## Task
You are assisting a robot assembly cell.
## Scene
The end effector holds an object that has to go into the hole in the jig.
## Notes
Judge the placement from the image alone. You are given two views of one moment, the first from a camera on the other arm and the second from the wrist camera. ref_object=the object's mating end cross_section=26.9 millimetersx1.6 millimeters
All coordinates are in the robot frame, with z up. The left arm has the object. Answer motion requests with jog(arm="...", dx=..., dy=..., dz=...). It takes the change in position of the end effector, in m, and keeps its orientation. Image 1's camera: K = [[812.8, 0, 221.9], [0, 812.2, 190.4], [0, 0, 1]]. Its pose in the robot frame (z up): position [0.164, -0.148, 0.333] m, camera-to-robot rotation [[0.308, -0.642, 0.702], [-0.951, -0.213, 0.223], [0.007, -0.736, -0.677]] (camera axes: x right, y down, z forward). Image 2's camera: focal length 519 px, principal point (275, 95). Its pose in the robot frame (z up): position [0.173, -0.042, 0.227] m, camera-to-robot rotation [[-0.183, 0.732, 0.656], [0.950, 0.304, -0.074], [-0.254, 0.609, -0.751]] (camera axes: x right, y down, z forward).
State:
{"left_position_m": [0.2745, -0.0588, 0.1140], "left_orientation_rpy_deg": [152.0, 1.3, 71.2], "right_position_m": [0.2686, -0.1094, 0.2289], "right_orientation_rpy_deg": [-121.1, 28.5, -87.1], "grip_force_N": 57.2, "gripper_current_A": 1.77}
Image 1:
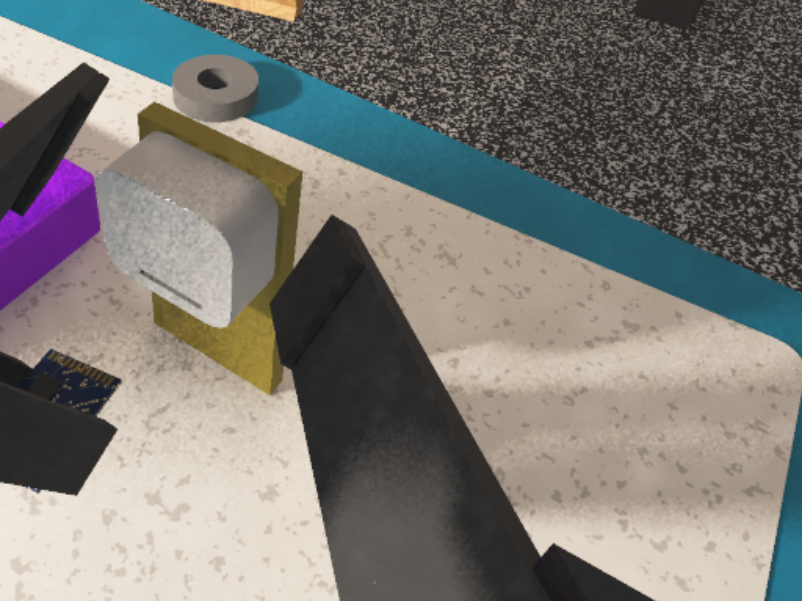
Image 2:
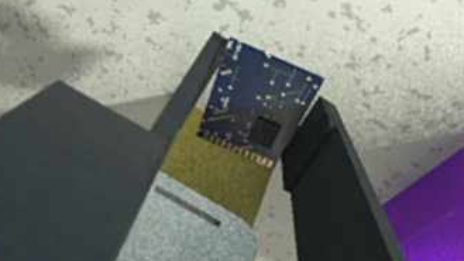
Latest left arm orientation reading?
[152.0, 1.3, 71.2]

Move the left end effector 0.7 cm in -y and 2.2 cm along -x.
jog(arm="left", dx=-0.0220, dy=-0.0070, dz=0.0000)

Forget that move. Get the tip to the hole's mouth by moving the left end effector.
jog(arm="left", dx=0.0394, dy=-0.0138, dz=-0.0018)
